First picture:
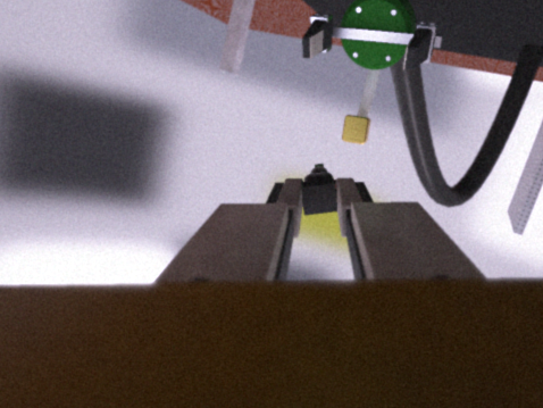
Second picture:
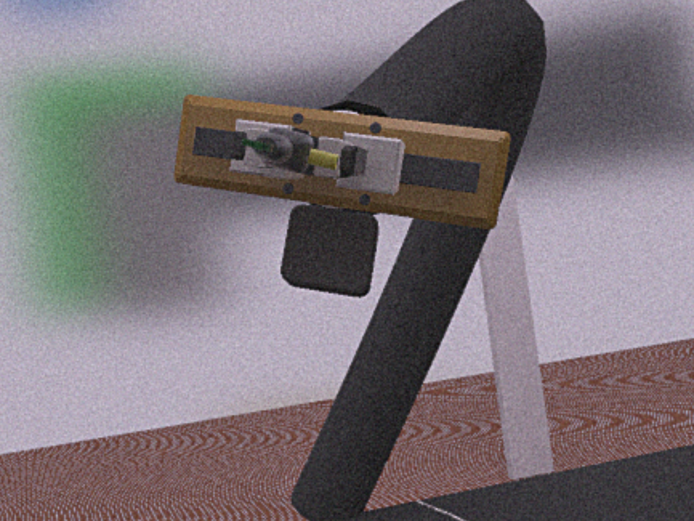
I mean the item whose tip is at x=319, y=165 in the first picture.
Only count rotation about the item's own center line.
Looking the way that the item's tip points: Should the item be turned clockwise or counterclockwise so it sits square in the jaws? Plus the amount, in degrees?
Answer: Clockwise, 7°

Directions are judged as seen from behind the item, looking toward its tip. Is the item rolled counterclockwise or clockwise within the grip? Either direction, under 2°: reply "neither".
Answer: Counterclockwise
